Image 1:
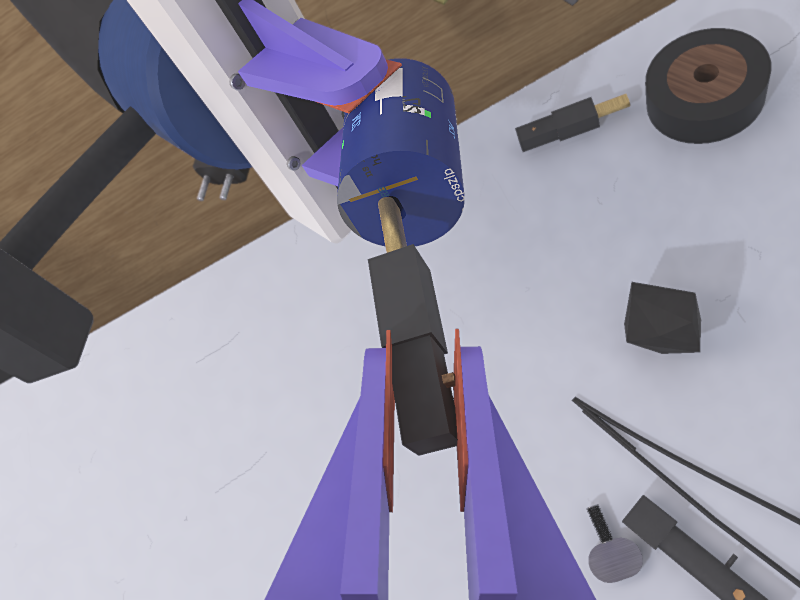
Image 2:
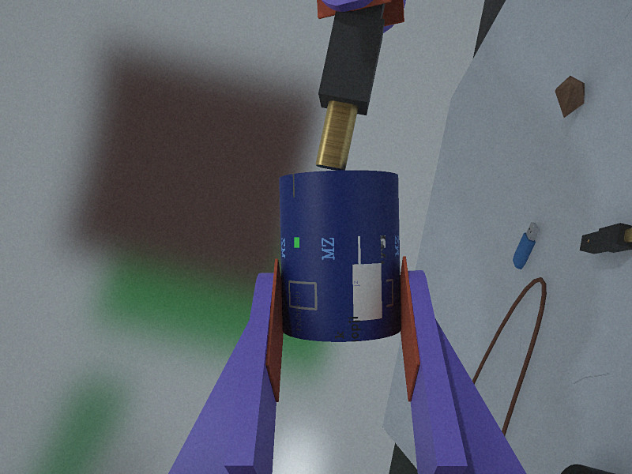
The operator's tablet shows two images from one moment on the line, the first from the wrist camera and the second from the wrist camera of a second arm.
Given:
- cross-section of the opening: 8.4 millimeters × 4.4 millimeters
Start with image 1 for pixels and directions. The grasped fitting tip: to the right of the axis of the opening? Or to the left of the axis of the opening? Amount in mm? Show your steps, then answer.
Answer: Tip at (388, 206), opening at (394, 208)
Gap along the axis ≈ 2.3 mm
Pushed straight in, it lands at (389, 199)
Its miss has a component of 5.1 px to the left
Scale that way ≈ 4.07 px/mm
Offset = 5.1 / 4.07 = 1.3 mm
Final answer: 1.3 mm left
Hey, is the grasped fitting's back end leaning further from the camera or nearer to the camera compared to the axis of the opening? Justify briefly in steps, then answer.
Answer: If it were straight, the grasped fitting would be seen about 42° from end-on
It's seen about 52° from end-on
Its back end leans 52 - 42 = 10° further from the camera, so its tip points nearer to the camera
Final answer: Further
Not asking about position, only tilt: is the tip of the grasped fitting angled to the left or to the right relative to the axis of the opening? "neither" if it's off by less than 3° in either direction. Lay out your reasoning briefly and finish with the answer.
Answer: Tip at (388, 206)
50 mm back along its center line: (425, 400)
If it were straight, that would be at (387, 383)
The difference has a component of 38.9 px to the right
At about 5.09 px/mm, that's 38.9 / 5.09 = 7.6 mm
Its back end leans asin(7.6 / 50) = 9° that way, so its tip points to the left
Final answer: Left
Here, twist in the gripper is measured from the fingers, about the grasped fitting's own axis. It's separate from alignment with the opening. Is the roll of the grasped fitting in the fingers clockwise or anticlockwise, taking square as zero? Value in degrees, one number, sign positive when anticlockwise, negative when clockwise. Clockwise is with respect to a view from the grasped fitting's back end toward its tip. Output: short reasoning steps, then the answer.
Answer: Across its tip, its midline runs from (381, 208) to (396, 203)
Square in the fingers, that would run from (380, 207) to (397, 205)
So it's rolled about 17° anticlockwise
Final answer: 17
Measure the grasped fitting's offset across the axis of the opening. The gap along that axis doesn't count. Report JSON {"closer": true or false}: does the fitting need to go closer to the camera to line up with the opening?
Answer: {"closer": false}
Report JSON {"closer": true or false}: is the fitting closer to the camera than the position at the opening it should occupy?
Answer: {"closer": true}
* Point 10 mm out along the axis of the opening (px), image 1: (394, 237)
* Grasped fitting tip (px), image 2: (330, 168)
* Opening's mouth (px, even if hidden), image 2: (342, 176)
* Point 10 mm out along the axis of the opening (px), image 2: (341, 137)
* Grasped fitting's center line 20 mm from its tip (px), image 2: (345, 93)
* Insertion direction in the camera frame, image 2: [0.02, 1.00, 0.01]
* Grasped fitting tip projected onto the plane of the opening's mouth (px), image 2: (330, 176)
